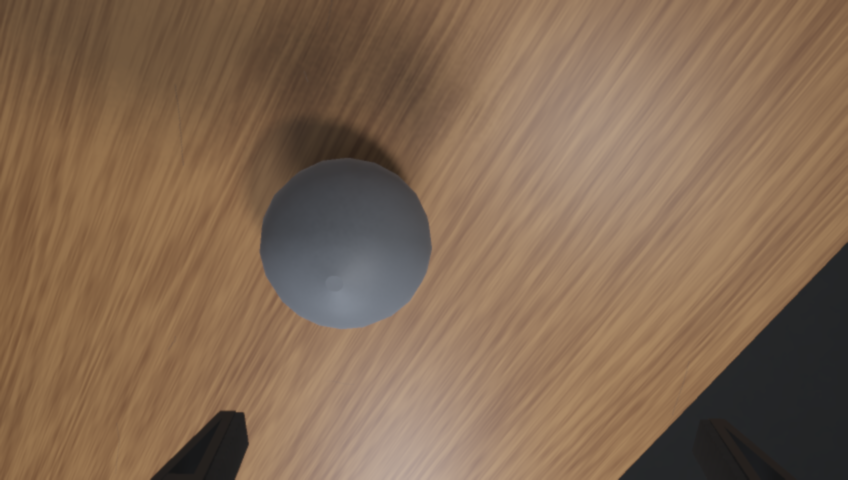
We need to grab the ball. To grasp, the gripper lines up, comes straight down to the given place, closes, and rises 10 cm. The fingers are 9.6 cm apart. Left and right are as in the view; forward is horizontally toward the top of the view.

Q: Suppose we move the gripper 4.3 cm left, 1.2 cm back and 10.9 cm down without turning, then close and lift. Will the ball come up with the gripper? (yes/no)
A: yes
